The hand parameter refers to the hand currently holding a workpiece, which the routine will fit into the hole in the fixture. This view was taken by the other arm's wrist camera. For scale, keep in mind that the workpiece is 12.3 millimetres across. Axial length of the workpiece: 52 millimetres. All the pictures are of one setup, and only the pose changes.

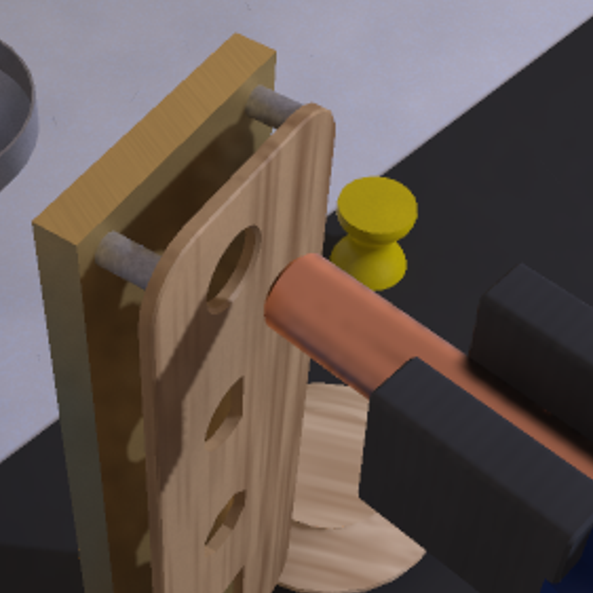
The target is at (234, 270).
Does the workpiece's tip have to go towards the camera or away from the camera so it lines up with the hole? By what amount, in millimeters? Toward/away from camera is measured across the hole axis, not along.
0.8 mm away
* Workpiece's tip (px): (289, 287)
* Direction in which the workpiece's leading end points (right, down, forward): [-0.73, -0.52, 0.44]

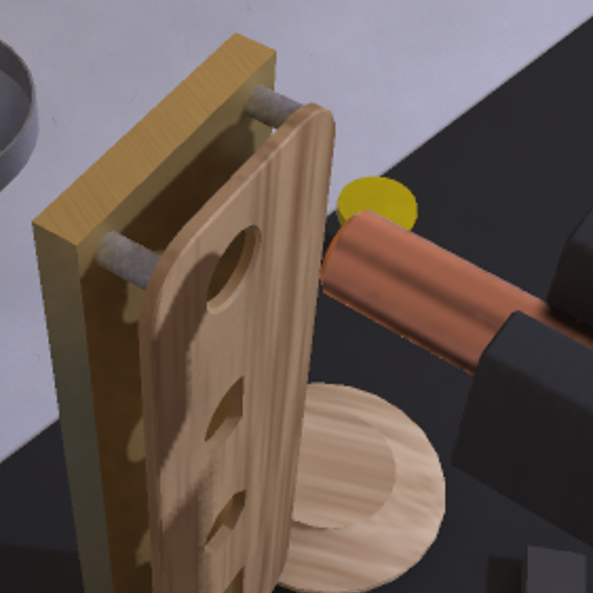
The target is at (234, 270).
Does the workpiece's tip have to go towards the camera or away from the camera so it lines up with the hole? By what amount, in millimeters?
10.4 mm away
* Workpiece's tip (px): (341, 248)
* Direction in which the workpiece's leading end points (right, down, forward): [-0.82, -0.47, 0.33]

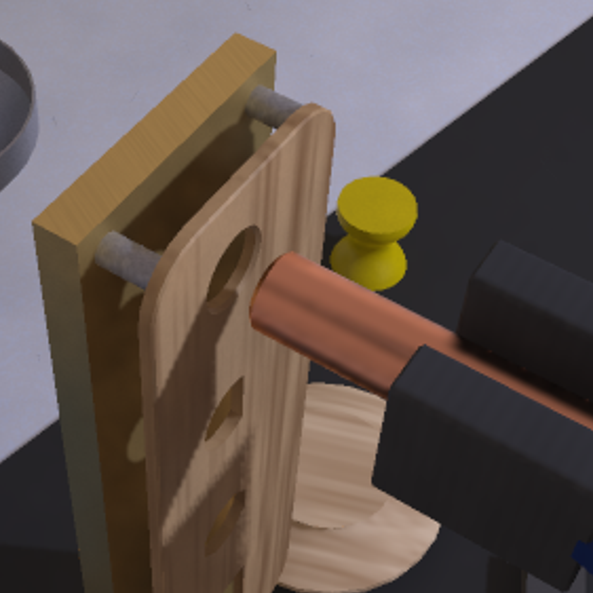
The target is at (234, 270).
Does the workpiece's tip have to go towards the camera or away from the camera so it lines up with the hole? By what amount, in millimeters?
0.0 mm
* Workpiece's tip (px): (268, 288)
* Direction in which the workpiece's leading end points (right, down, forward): [-0.84, -0.44, 0.31]

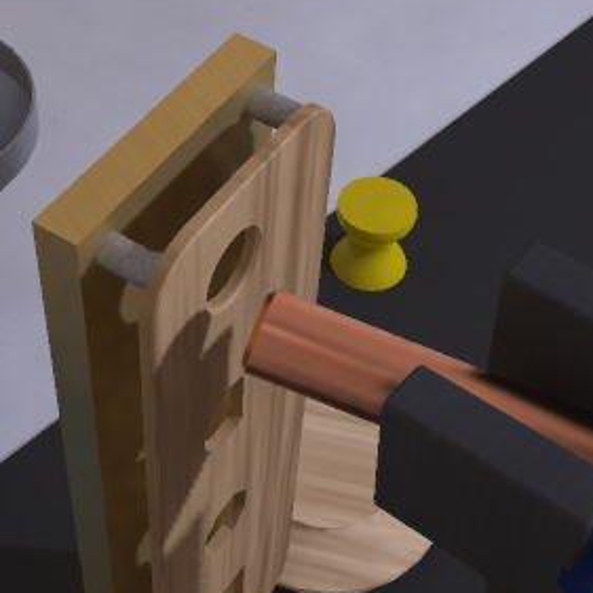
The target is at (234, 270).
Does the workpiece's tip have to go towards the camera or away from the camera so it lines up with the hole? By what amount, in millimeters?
4.5 mm away
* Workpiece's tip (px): (255, 328)
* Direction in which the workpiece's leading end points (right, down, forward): [-0.93, -0.36, 0.05]
